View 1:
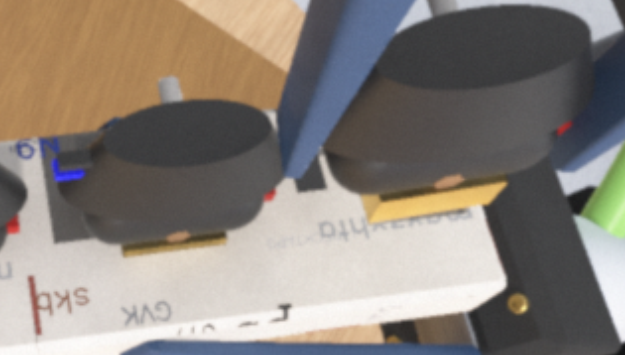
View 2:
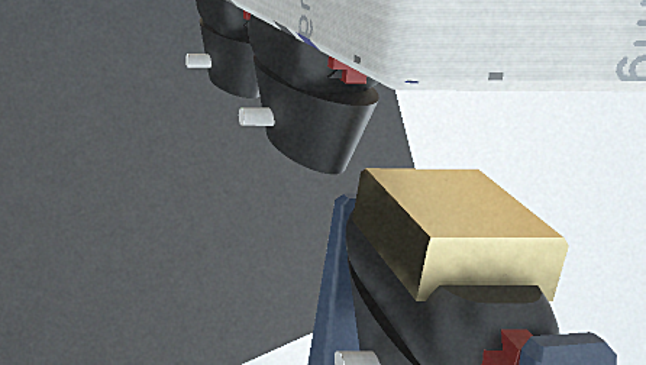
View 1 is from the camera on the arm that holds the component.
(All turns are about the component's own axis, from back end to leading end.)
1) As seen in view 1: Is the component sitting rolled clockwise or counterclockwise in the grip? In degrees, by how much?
counterclockwise, 6 deg

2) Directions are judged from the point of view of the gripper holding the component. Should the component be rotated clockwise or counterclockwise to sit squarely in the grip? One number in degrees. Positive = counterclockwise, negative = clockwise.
-6

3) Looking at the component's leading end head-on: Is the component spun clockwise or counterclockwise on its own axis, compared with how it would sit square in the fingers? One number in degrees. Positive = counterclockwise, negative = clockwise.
-6

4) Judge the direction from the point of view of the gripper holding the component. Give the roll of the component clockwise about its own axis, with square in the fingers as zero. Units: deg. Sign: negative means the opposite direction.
-6
